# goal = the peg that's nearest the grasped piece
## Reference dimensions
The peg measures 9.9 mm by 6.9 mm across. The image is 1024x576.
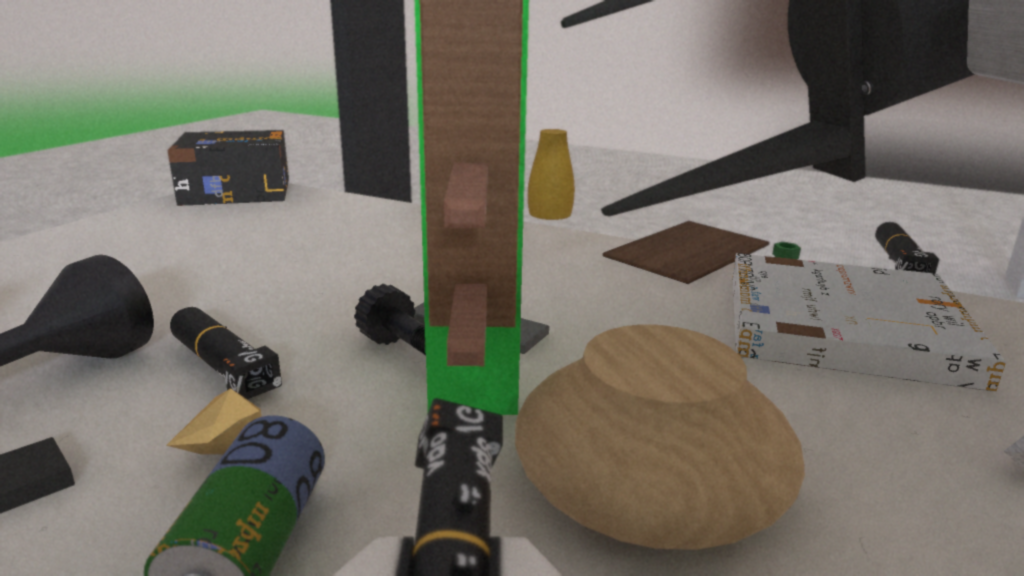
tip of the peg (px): [465, 357]
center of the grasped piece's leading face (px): [460, 426]
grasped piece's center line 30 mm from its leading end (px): [452, 534]
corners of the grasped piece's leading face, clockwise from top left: [433, 396], [504, 414], [485, 455], [417, 438]
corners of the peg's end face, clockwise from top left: [453, 352], [477, 352], [477, 363], [453, 363]
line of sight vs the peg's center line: 29°
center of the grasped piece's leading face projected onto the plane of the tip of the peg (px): [465, 370]
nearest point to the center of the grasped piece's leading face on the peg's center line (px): [460, 412]
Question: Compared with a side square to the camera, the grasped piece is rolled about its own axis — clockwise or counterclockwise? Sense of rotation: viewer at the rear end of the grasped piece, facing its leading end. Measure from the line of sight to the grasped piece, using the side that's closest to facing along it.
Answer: clockwise
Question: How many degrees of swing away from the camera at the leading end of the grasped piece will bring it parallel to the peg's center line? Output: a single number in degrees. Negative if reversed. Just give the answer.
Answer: 9
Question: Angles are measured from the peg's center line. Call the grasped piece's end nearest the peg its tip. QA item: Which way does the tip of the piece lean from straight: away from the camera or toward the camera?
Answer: The tip leans 9° toward the camera.
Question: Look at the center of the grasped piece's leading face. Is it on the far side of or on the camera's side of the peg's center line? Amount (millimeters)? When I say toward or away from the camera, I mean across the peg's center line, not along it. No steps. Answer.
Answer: far side, 3.8 mm
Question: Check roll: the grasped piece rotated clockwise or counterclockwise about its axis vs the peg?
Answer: clockwise
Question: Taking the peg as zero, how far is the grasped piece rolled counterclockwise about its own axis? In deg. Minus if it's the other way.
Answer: -18
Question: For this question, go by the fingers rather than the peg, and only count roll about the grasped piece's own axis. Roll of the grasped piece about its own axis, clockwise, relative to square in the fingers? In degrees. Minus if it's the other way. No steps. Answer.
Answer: 18
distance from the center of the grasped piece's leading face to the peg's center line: 3.8 mm
